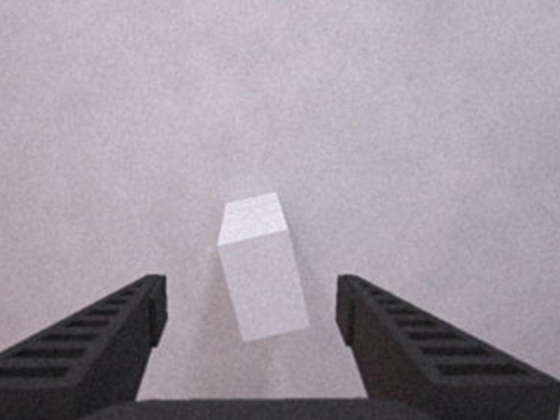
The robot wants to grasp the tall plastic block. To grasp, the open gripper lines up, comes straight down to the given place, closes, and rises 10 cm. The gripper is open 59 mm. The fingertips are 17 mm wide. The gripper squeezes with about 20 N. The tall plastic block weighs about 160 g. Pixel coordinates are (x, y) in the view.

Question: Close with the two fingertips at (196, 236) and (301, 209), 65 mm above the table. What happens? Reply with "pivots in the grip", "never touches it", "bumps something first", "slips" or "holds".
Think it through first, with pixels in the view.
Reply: Way in: clear.
The fingers overlap it by 35 mm from their tips.
Width at the pads: 34 mm
Once gripped, the pads press on it head-on.
Weight: about 160 g
Center of mass: (262, 255), 24 mm horizontally from the middle of where it's gripped
The pads can hold that.
Answer: holds
